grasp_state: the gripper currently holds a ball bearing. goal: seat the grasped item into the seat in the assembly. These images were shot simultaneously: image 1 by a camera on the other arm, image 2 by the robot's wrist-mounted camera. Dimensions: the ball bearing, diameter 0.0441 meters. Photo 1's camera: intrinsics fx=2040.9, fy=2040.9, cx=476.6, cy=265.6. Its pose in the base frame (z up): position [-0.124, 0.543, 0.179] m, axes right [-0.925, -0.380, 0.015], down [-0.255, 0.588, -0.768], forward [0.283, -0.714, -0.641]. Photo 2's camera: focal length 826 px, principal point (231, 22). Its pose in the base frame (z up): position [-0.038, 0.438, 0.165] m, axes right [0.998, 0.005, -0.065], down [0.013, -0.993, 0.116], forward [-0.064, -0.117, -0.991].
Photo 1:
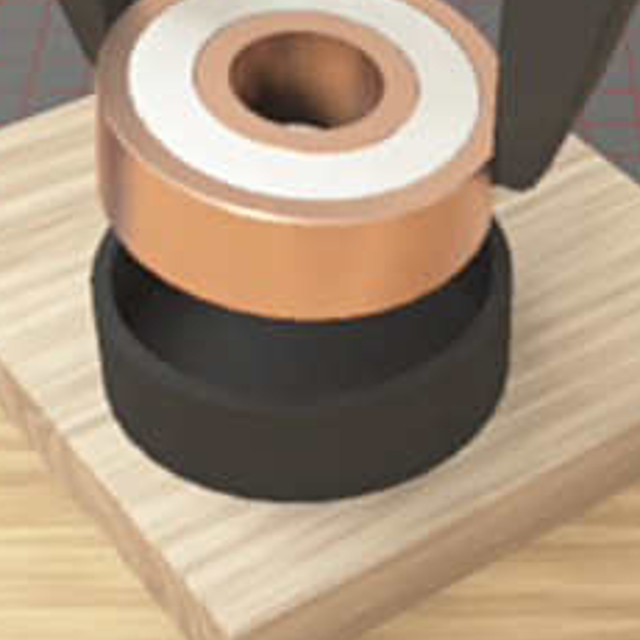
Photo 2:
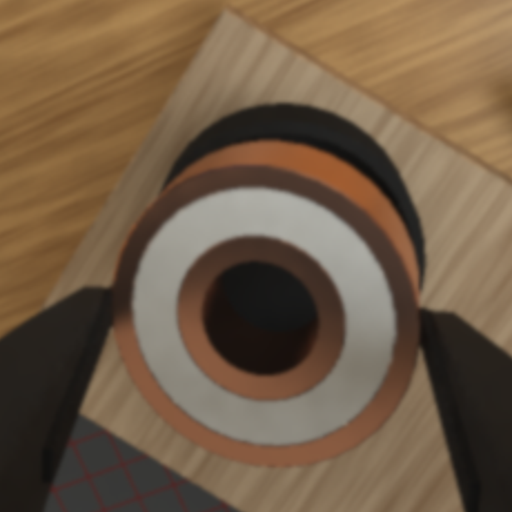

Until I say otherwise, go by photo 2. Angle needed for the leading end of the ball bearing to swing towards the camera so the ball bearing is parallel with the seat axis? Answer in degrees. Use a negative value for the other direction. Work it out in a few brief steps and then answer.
Leading end at (274, 280)
10 mm back along its center line: (263, 307)
If it were straight, that would be at (273, 309)
The difference has a component of 1.5 px closer to the camera
At about 6.61 px/mm, that's 1.5 / 6.61 = 0.2 mm
Its rear end leans asin(0.2 / 10) = 1° that way, so its leading end points farther from the camera
=> 1
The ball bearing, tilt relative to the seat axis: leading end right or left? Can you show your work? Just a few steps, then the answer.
Leading end at (274, 280)
10 mm back along its center line: (263, 307)
If it were straight, that would be at (273, 309)
The difference has a component of 9.8 px left
At about 6.95 px/mm, that's 9.8 / 6.95 = 1.4 mm
Its rear end leans asin(1.4 / 10) = 8° that way, so its leading end points right
=> right
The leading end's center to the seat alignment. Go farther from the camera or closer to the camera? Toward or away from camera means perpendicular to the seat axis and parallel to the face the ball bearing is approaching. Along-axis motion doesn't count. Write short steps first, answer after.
Photo 2: leading end at (274, 280), seat at (283, 258)
Photo 1: leading end at (296, 175), seat at (302, 263)
Let g be the gap along the axis, d the offset away from photo 2's camera, and s the offset to the right in photo 2
s ≈ -1.4 mm
In photo 2 it looks 3.2 mm out along the axis: 0.38 g + 0.92 d + 0.01 s = 3.2
In photo 1 it looks 9.7 mm out along the axis: 0.77 g + 0.56 d + 0.3 s = 9.7
Solving: g = 15.2 mm, d = -2.8 mm
=> farther
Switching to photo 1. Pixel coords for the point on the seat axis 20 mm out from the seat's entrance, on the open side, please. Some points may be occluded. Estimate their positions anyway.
(295, 123)
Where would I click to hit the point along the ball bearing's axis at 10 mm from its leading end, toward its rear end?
(304, 106)
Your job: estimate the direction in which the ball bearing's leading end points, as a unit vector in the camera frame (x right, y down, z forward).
[-0.14, 0.71, 0.69]
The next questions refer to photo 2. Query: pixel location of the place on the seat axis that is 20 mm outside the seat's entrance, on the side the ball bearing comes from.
(283, 311)
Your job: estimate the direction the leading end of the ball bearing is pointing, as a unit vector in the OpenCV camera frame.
[0.21, -0.09, 0.97]
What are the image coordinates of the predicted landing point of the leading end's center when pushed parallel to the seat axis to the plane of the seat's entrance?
(275, 242)
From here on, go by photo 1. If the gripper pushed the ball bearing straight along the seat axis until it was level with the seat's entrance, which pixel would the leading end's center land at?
(302, 280)
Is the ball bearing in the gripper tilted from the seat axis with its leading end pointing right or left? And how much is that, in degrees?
7° left
